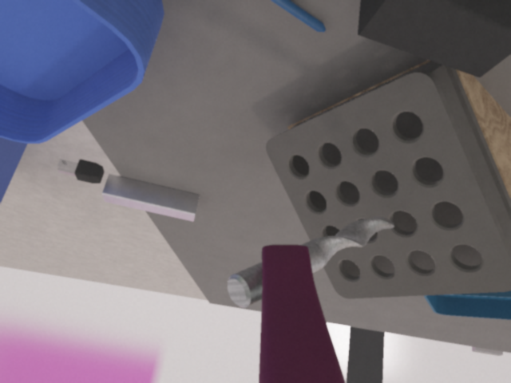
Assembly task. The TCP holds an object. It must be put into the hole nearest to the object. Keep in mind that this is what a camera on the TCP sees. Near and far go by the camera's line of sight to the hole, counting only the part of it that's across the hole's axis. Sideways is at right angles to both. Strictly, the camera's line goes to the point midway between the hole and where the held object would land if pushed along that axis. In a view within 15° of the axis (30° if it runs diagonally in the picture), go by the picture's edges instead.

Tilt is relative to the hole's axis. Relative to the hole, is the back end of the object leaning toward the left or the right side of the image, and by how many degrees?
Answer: Toward the left side, 12 degrees
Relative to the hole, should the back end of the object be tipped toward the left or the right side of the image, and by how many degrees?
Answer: Toward the right side, 12 degrees
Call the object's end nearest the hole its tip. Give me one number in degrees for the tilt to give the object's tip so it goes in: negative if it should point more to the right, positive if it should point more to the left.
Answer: +12°
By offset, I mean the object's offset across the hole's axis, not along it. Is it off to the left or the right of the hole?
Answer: left
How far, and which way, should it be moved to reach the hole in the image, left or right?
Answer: 7.0 mm right
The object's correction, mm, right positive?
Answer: 7.0 mm
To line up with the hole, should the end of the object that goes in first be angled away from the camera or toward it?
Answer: toward
